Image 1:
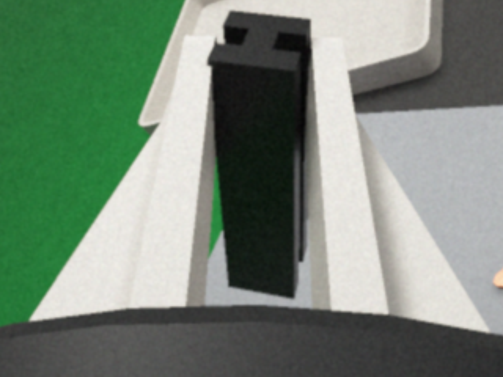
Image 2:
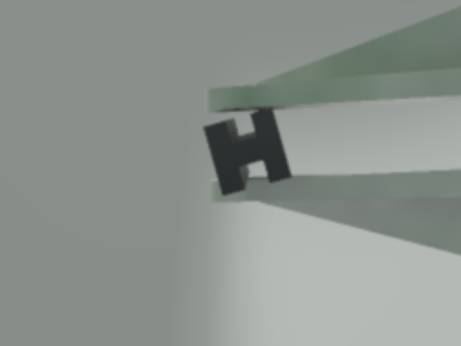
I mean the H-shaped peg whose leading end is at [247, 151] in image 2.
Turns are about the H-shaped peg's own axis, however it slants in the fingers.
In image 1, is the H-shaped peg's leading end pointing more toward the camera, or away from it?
away
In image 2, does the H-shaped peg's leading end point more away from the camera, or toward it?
toward
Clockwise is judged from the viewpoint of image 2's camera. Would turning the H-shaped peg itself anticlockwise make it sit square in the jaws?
no
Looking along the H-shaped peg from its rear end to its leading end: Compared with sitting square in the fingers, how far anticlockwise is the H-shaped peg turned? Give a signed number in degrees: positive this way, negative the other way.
-13
